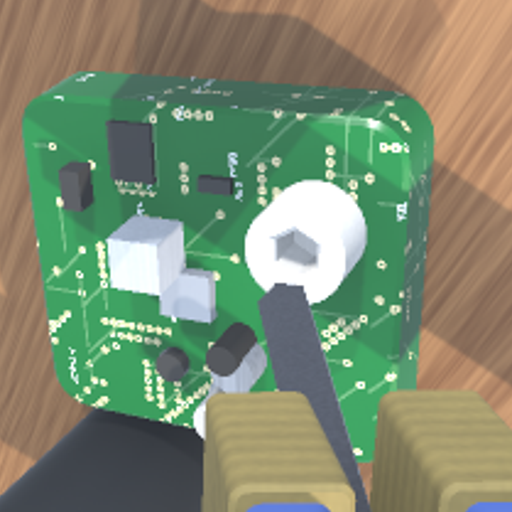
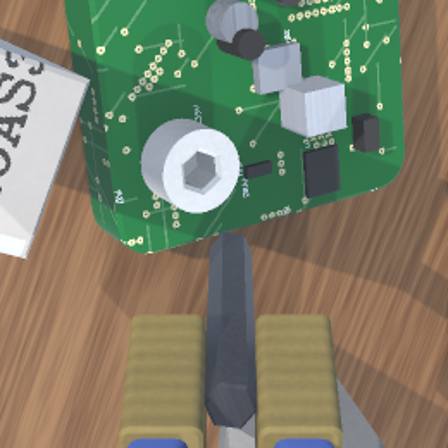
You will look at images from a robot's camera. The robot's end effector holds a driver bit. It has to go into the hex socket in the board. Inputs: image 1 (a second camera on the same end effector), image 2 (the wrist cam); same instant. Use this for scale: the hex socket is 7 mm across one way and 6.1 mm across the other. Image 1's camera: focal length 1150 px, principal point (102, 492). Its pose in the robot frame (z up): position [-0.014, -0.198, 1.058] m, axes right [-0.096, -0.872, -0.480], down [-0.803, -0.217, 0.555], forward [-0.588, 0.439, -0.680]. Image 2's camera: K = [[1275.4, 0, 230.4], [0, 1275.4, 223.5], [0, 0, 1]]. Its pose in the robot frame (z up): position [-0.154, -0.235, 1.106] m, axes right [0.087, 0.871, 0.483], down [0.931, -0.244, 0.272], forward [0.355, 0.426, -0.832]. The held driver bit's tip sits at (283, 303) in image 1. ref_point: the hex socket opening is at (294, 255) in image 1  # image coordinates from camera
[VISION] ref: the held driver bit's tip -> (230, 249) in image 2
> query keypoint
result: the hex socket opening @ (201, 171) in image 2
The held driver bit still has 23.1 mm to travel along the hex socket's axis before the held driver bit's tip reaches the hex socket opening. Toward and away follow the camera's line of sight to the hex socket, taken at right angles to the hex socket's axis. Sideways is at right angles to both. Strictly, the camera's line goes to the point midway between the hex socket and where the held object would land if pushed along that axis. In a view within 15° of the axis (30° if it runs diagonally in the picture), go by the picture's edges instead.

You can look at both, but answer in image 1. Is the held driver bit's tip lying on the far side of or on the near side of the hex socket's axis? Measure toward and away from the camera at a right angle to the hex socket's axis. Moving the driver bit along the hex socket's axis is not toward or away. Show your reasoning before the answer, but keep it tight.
Image 1: tip at (283, 303), hex socket at (294, 255)
Image 2: tip at (230, 249), hex socket at (201, 171)
Let g be the gap along the axis, d the offset away from image 1's camera, and s the offset to the right in image 1
s ≈ 3.0 mm
In image 1 it looks 4.9 mm out along the axis: 0.54 g + 0.84 d - 0.01 s = 4.9
In image 2 it looks 8.8 mm across the axis (down is positive): -1.0 d + 0.01 s = 8.8
Solving: g = 22.8 mm, d = -8.8 mm
=> Near side
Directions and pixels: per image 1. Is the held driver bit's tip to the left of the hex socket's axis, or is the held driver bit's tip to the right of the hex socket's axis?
Right
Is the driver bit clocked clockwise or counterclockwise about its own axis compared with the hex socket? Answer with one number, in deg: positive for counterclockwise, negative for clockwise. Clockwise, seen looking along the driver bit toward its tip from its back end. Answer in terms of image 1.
17
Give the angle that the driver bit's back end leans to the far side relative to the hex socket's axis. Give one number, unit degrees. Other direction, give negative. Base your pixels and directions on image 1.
-17
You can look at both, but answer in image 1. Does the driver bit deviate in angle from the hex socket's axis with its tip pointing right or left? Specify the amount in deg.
24° left
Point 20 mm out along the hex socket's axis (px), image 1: (236, 321)
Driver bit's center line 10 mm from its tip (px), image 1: (295, 346)
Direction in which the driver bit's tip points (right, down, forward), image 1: [0.00, -0.61, 0.79]
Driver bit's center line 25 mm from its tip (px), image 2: (230, 312)
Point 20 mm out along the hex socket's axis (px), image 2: (260, 201)
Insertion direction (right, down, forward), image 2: [-0.48, -0.27, 0.83]
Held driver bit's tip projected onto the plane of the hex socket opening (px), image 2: (165, 210)
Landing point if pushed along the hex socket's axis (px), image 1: (348, 226)
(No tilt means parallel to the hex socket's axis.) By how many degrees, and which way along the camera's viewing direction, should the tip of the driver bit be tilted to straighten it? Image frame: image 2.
24° toward the camera
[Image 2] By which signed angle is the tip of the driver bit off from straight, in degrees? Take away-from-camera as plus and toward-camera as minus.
+24°
